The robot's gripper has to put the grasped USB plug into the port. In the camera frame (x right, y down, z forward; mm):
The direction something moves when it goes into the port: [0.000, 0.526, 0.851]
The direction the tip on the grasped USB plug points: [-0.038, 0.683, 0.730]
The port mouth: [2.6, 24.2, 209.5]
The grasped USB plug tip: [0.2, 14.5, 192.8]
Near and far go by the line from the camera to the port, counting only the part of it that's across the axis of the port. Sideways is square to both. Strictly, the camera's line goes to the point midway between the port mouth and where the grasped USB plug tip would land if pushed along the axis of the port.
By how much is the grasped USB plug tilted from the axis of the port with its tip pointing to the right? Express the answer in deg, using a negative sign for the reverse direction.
-2
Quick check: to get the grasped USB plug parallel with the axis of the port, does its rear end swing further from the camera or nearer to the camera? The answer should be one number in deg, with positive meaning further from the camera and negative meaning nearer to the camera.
-11
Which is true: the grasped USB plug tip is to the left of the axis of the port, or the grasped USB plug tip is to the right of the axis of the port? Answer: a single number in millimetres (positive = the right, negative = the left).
-2
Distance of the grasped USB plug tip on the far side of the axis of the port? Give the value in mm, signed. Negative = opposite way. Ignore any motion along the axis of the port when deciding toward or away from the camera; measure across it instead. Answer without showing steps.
-1
